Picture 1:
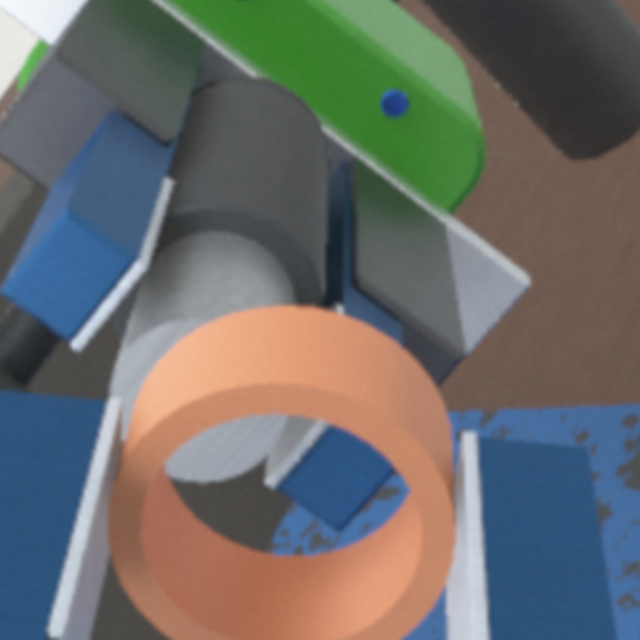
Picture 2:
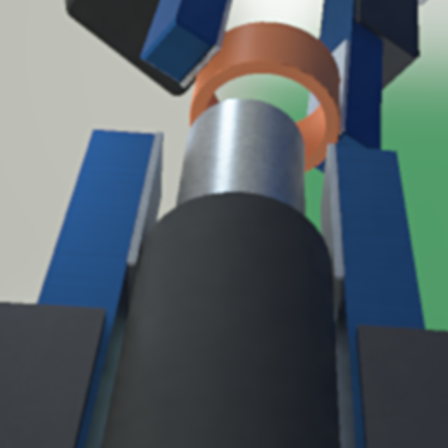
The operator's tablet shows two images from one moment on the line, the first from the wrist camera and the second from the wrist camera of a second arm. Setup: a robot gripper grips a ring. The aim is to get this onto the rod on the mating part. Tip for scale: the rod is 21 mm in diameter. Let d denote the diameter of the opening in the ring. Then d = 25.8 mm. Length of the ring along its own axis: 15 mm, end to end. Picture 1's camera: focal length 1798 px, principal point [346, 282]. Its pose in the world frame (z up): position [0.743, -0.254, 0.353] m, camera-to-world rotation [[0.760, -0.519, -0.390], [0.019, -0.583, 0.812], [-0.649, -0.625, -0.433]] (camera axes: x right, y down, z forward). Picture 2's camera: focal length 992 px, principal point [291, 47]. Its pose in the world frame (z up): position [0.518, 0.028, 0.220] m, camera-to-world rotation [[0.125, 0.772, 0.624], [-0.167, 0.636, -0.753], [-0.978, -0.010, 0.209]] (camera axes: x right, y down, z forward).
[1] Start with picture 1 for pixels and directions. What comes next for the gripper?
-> Swing the ring's back end 6 degrees nearer to the camera, pivoting on its leading end. Move the ring 10.4 mm to the left and 10.5 mm further from the camera. Then slide it straight on.
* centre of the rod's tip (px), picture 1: [199, 401]
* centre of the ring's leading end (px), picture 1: [290, 448]
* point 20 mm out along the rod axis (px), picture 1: [185, 478]
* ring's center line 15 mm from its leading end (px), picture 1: [281, 533]
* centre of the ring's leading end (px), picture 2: [264, 123]
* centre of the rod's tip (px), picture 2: [245, 149]
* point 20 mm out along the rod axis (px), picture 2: [249, 91]
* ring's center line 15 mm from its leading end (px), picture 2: [269, 82]
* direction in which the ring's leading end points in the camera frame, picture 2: [-0.05, 0.55, -0.83]
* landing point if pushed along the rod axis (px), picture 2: [259, 215]
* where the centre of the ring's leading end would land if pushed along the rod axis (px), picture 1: [298, 330]
